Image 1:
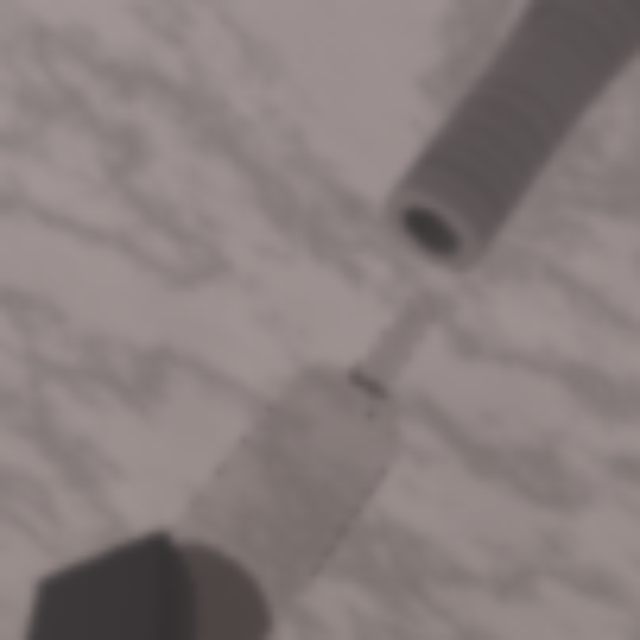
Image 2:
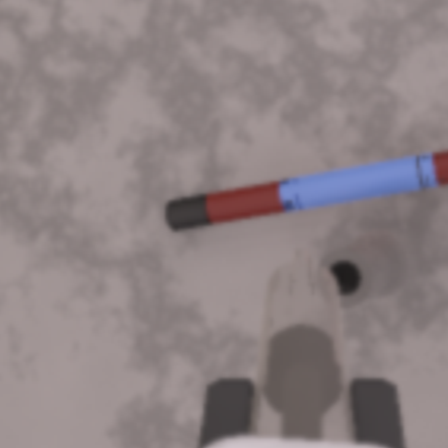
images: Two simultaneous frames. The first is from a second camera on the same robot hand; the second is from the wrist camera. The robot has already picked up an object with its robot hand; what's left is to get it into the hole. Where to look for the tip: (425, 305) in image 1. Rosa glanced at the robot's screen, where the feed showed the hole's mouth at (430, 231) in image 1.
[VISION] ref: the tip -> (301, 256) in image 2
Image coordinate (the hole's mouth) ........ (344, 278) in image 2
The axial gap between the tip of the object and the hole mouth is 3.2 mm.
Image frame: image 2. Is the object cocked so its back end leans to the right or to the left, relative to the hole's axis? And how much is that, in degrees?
12° right

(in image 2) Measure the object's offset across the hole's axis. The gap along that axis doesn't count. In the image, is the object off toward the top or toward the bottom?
Top

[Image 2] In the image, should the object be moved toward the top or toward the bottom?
Bottom

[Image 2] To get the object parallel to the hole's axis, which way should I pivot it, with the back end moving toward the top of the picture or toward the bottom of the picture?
up

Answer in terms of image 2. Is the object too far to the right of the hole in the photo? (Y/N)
N

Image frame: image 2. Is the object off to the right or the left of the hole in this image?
The left
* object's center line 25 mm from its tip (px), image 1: (328, 437)
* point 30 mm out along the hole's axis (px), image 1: (277, 439)
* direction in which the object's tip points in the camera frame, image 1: [0.50, -0.44, 0.75]
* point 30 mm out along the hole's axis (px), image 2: (314, 289)
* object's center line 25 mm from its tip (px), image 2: (301, 302)
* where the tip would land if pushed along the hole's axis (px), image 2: (305, 255)
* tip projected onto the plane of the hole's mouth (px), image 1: (439, 285)
